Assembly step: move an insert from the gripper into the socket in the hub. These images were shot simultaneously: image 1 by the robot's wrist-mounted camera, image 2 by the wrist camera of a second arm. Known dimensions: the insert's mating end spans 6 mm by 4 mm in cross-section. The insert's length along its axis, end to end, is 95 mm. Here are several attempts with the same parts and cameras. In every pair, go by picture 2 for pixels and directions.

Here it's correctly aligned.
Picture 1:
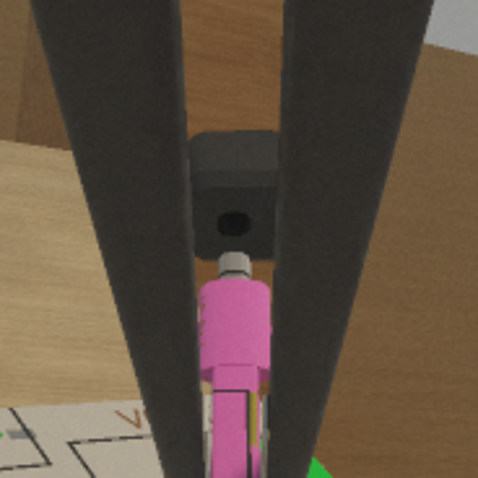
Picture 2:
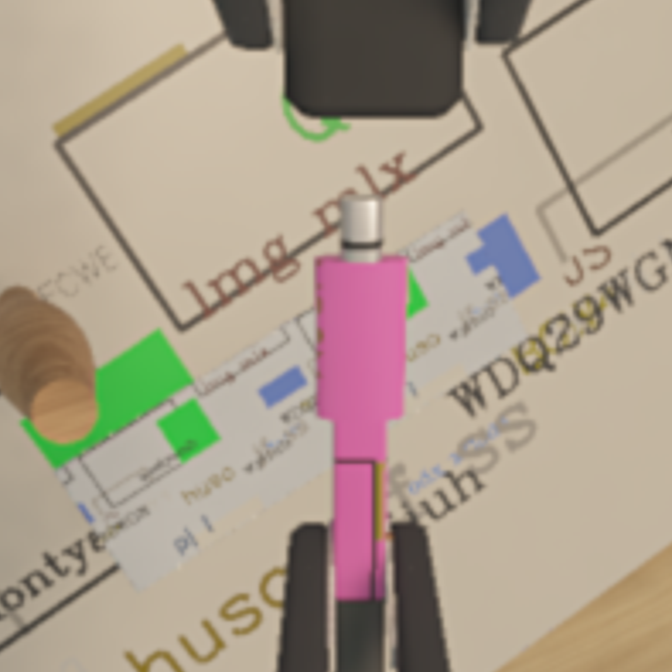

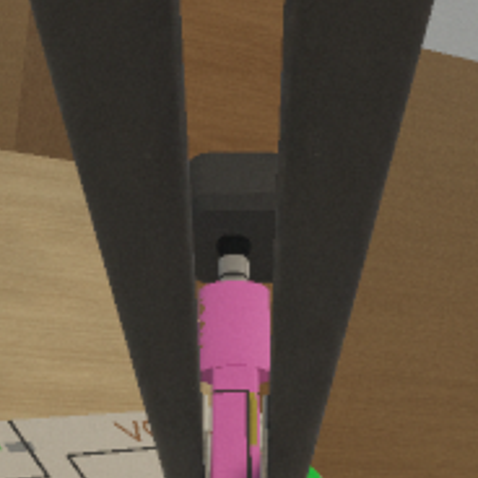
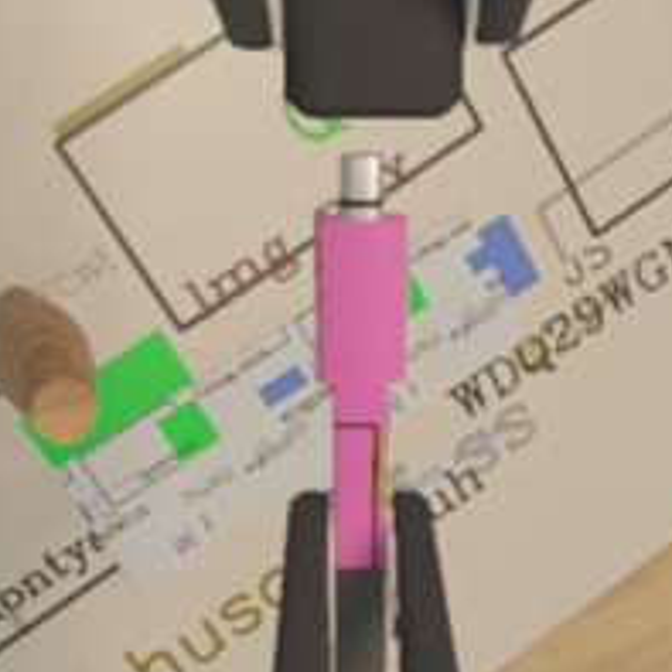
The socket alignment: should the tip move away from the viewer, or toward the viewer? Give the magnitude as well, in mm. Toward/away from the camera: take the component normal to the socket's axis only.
0 mm
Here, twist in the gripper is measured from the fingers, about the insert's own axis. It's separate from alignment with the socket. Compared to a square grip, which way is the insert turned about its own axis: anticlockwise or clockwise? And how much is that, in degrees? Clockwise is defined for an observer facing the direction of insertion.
0.0°
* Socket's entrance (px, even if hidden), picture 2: (361, 107)
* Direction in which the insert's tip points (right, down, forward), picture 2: [0.00, -0.90, -0.43]
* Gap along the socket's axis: 6 mm

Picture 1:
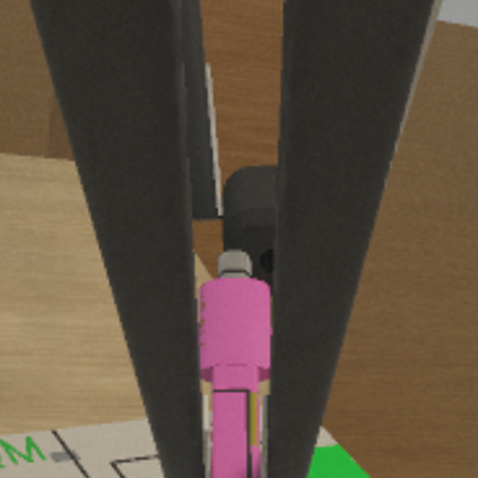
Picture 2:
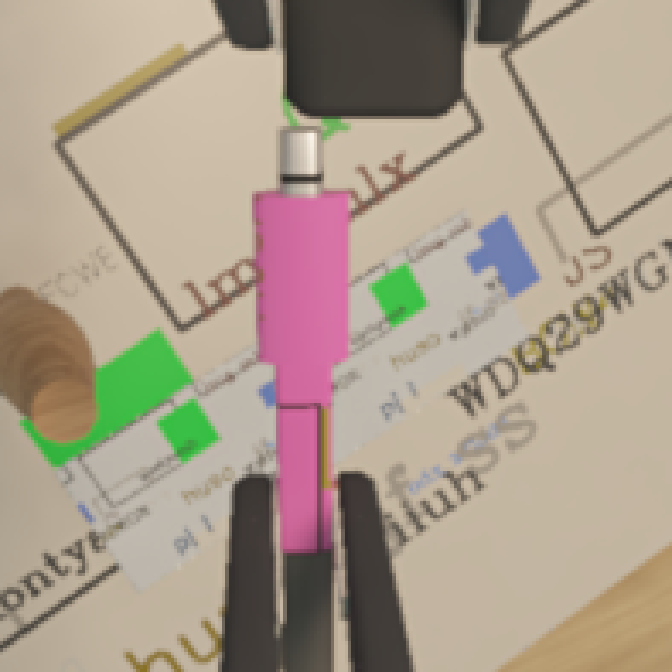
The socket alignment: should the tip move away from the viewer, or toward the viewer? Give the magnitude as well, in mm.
2 mm away
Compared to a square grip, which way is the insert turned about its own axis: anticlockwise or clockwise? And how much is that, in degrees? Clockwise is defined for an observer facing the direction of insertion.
0.0°
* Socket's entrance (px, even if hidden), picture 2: (361, 107)
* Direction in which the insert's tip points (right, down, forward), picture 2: [0.01, -0.90, -0.43]
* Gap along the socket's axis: 2 mm
